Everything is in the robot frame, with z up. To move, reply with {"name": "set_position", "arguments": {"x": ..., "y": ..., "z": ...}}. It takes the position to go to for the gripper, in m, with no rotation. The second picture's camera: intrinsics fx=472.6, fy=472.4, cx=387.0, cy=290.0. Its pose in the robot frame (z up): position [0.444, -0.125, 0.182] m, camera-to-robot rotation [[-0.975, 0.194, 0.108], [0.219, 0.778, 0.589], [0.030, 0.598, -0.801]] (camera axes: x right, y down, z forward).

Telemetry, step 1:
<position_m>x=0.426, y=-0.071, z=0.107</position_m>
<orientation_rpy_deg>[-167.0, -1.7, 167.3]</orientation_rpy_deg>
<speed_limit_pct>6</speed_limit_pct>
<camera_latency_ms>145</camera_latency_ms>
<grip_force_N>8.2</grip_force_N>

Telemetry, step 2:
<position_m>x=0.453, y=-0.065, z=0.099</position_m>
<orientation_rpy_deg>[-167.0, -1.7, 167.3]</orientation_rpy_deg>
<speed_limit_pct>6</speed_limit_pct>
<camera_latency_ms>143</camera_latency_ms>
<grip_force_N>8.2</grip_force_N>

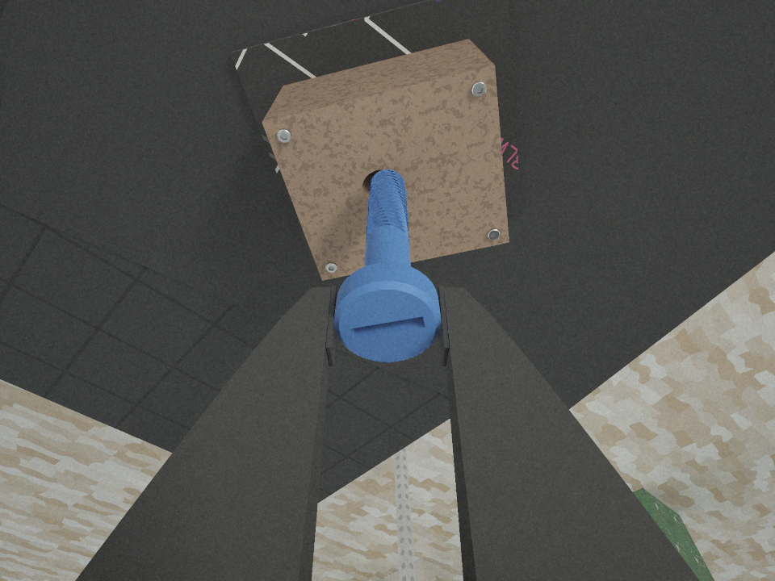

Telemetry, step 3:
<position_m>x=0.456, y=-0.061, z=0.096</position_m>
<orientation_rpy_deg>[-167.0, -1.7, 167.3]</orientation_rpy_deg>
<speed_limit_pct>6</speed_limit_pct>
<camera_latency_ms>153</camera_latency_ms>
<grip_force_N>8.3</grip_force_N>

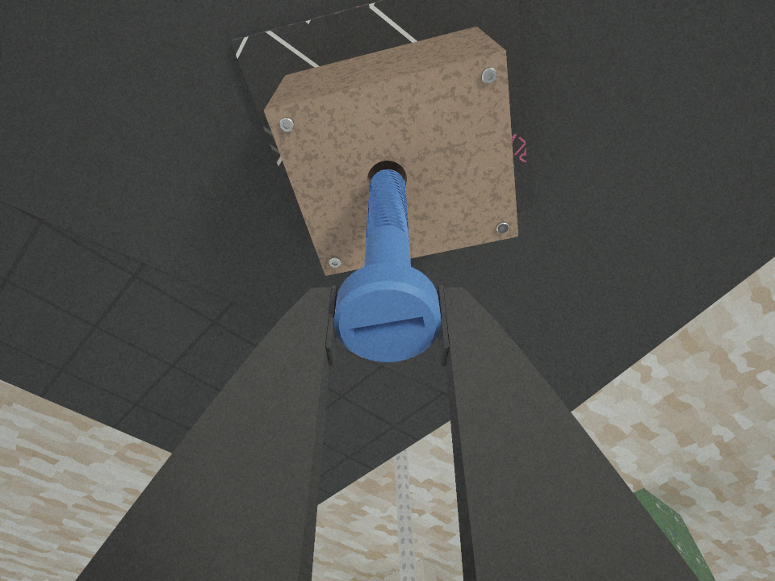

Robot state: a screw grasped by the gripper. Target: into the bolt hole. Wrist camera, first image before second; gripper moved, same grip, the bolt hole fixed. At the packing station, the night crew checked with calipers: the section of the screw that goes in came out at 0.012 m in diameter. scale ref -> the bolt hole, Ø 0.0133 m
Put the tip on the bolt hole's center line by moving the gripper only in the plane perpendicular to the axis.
{"name": "set_position", "arguments": {"x": 0.456, "y": -0.062, "z": 0.096}}
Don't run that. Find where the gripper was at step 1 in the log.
x=0.426, y=-0.071, z=0.107
